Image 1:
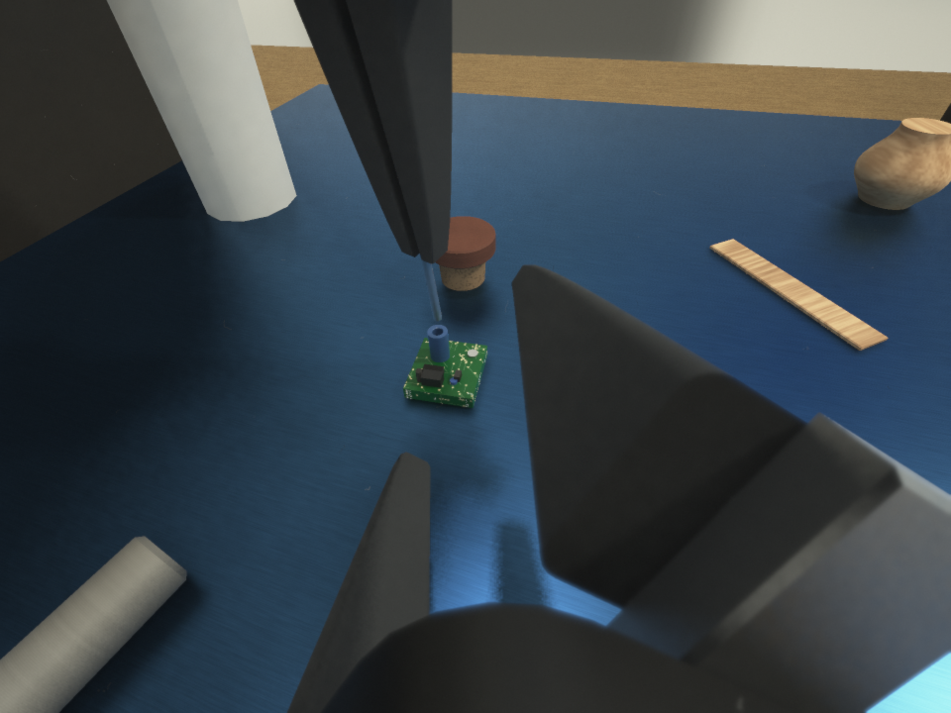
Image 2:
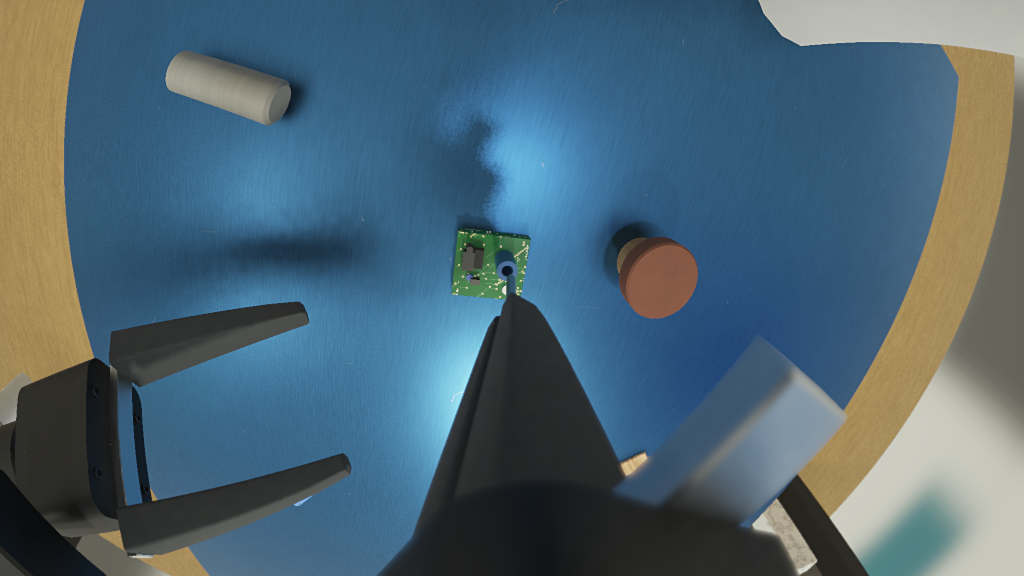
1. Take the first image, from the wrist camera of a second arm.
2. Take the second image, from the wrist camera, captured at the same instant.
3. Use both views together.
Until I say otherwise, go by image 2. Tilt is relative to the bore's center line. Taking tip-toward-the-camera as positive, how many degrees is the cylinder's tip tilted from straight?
-4 degrees
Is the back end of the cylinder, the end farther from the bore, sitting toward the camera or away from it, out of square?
Toward the camera
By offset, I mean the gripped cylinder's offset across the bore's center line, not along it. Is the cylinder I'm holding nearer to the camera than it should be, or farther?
It's farther than it should be.
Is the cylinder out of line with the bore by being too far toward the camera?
No
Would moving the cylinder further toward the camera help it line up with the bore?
Yes
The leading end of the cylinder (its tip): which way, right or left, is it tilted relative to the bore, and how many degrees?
Right, 5°
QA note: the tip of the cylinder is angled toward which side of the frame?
Right
